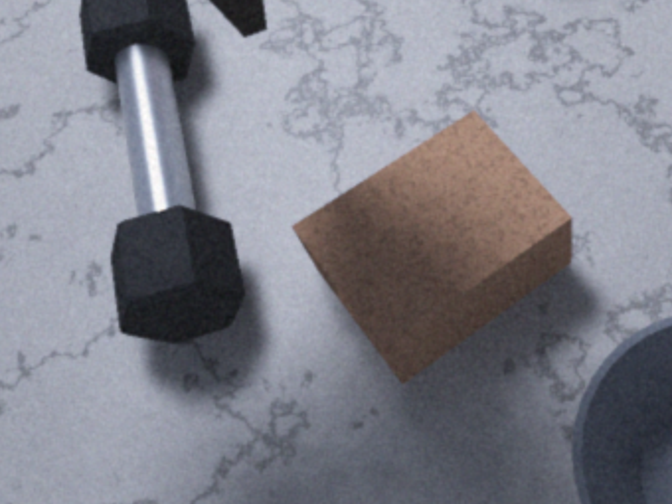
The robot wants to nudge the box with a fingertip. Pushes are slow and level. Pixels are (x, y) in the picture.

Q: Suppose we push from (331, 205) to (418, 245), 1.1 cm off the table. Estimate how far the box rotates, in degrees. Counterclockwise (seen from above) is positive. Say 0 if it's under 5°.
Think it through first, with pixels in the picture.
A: In the picture, it goes mostly right.
The center of mass is at (438, 245). Projected to the push's height, it's at (441, 255).
The push's line passes through the center of mass.
Pushing right, through the center of mass, slides it with almost no turn.
Answer: 0
